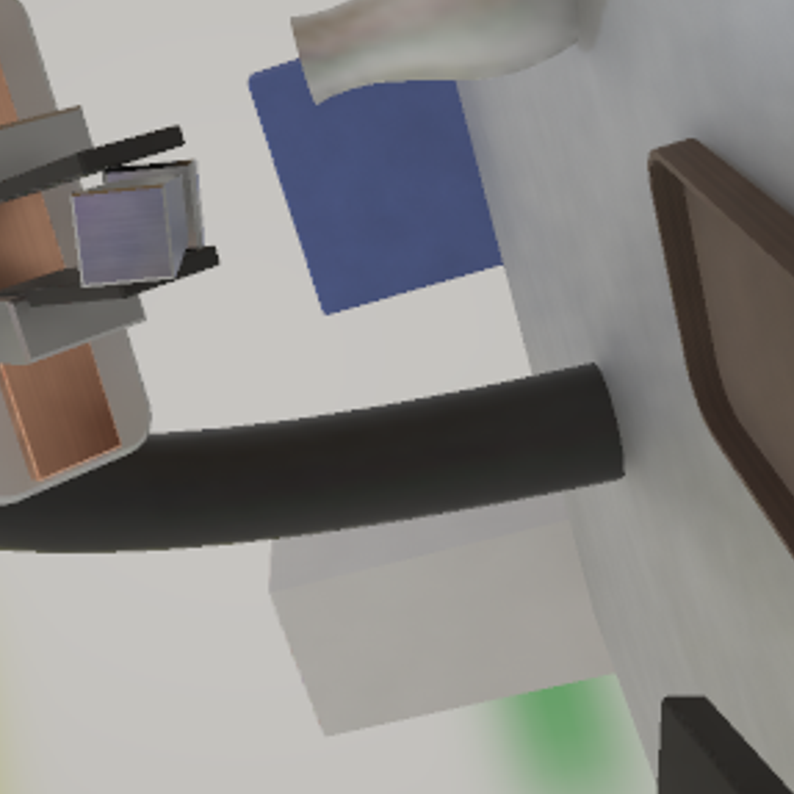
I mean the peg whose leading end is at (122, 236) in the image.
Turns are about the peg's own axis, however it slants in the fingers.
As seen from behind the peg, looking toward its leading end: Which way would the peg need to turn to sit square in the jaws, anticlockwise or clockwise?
Clockwise
